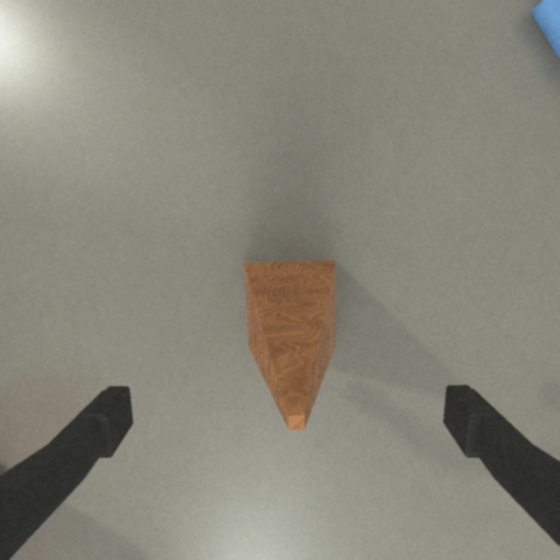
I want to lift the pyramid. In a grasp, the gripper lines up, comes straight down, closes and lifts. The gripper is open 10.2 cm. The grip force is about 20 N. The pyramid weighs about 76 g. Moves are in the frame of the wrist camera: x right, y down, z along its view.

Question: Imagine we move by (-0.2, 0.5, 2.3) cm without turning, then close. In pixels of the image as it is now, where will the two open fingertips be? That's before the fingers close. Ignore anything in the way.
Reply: (148, 400) and (413, 399)

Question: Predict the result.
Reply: It's held firmly, and lifts cleanly.

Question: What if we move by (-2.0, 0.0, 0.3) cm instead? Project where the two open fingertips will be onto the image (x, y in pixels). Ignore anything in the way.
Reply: (76, 402) and (381, 401)

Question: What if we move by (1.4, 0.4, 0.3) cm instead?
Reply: (178, 414) and (484, 413)

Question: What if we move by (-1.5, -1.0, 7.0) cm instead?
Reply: (153, 342) and (355, 341)

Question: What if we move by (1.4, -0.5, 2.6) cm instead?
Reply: (191, 371) and (451, 370)

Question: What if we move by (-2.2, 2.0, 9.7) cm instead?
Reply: (156, 386) and (334, 385)

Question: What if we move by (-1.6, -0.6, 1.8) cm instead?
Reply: (107, 374) and (379, 373)

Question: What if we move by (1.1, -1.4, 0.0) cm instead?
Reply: (164, 364) and (476, 362)
